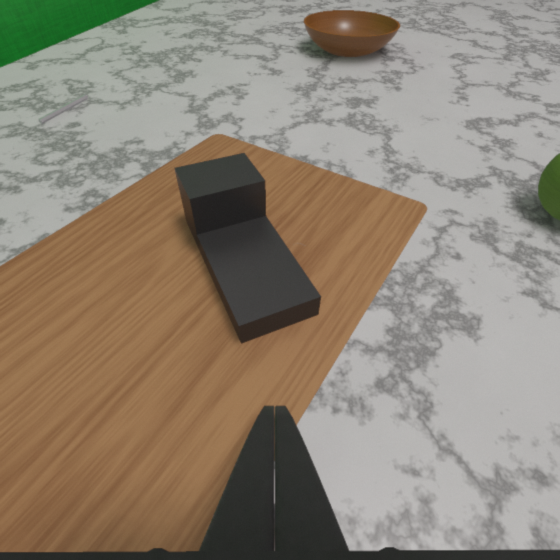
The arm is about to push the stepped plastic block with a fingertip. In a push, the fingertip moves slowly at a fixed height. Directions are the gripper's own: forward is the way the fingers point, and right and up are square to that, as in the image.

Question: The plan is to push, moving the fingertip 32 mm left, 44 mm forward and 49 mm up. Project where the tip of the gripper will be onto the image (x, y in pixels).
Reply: (218, 297)

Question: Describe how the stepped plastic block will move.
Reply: It slides, and turns clockwise by about 10° (seen from above).

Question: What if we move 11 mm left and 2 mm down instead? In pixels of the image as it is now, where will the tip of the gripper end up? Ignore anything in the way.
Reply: (249, 418)

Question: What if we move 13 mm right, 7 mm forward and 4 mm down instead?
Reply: (303, 416)

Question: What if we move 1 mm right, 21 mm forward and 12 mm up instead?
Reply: (277, 375)
